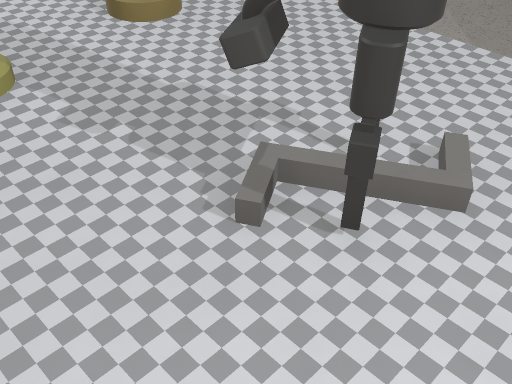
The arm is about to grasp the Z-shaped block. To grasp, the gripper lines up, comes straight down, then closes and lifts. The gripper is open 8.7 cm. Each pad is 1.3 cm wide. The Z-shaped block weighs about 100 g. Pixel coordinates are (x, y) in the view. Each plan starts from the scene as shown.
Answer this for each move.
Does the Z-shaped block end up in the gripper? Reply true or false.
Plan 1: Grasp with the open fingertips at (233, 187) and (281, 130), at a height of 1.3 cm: false
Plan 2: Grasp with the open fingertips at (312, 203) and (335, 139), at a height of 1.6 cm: true
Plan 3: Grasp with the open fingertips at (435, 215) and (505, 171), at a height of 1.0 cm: false
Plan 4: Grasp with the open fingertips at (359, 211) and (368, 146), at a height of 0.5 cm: true
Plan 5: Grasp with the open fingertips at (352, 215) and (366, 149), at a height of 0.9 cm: true
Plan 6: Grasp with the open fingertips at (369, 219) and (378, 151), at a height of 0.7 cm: true
